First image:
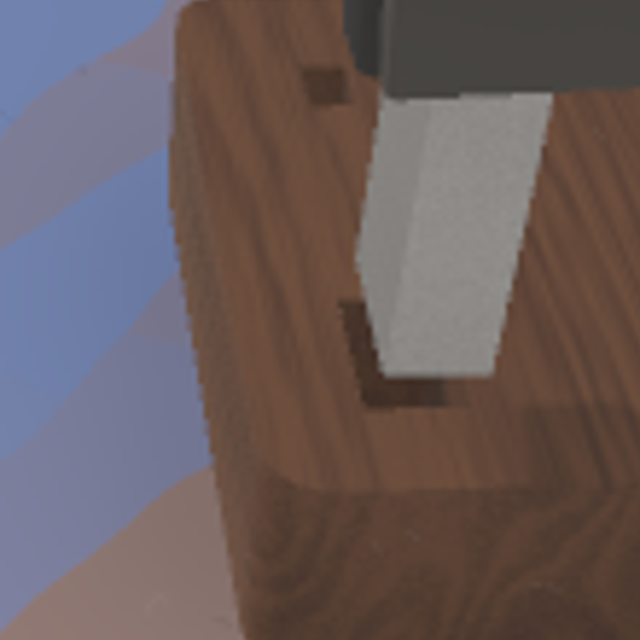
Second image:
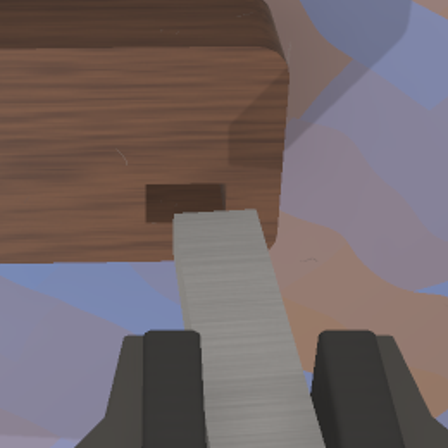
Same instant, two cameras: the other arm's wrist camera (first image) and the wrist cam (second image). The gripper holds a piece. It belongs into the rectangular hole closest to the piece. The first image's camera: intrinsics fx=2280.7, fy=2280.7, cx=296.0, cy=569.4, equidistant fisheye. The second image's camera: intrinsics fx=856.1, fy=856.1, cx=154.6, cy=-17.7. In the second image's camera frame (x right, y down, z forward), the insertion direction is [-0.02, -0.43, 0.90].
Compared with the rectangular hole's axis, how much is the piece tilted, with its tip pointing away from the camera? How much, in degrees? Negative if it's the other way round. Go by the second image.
+1
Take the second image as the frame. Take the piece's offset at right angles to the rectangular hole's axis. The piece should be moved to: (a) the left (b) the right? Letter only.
a
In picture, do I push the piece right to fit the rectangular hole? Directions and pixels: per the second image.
No
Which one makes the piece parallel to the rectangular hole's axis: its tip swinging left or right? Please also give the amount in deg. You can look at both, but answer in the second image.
right, 4°
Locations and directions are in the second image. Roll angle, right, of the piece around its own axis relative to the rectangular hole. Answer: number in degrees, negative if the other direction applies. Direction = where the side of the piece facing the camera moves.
0
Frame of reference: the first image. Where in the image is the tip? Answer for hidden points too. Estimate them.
(422, 315)
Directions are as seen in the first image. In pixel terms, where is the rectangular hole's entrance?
(402, 352)
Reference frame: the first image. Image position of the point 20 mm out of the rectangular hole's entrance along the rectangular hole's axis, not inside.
(428, 157)
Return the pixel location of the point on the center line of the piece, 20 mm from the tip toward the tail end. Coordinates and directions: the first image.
(459, 118)
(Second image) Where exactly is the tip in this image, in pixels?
(214, 231)
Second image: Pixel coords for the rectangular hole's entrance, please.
(185, 203)
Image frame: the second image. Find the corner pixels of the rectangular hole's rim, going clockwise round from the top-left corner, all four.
(145, 184), (226, 183), (225, 222), (145, 223)
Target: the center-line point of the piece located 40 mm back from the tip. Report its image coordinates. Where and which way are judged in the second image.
(256, 428)
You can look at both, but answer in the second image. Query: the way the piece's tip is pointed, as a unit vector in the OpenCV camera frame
[-0.08, -0.41, 0.91]
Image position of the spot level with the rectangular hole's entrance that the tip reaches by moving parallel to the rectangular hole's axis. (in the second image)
(210, 203)
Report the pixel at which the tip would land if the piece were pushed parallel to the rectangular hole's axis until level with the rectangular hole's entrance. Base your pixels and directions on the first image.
(411, 386)
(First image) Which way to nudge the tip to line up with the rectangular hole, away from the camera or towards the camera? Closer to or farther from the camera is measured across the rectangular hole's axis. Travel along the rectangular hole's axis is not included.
away
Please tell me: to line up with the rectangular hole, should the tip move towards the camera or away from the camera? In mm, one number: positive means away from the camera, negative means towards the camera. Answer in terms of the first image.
+5
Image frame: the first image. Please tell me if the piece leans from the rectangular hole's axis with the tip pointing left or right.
left
